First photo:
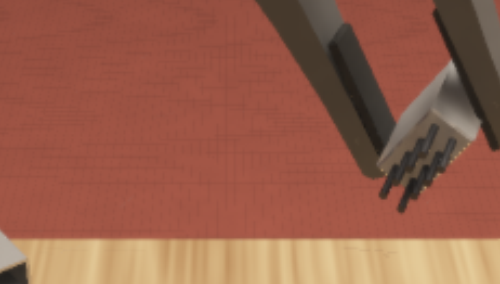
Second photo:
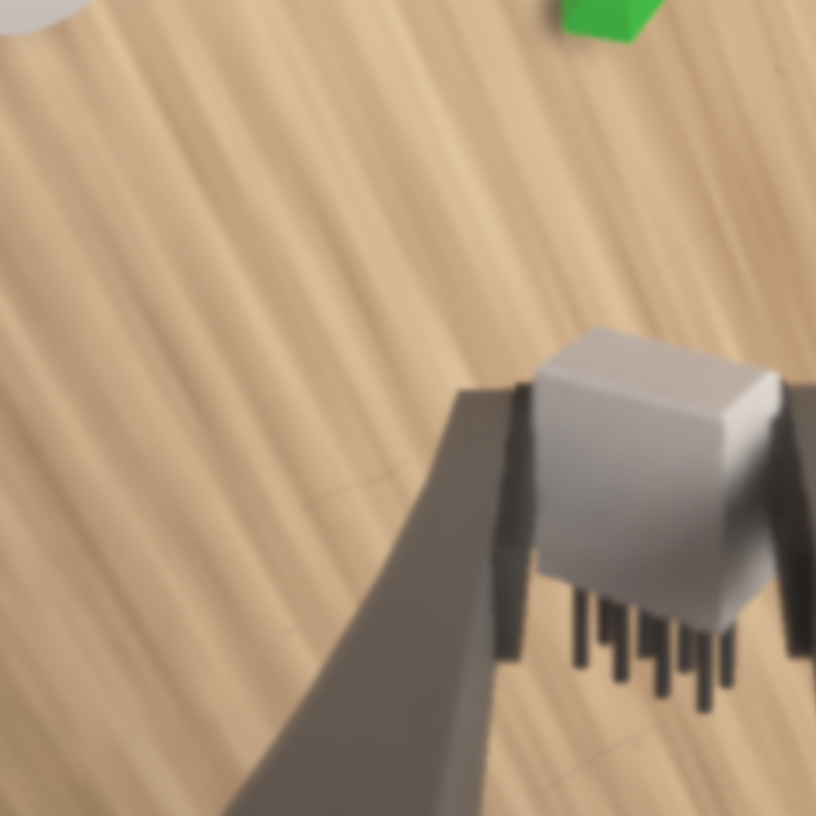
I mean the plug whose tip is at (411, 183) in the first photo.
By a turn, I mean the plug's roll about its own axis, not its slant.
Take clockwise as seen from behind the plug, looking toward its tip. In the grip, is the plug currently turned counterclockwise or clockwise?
Clockwise
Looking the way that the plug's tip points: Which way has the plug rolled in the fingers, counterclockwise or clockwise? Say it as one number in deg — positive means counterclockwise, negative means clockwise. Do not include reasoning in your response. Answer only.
-30
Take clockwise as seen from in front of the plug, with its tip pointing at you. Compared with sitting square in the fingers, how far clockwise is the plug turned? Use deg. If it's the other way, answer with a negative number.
-30
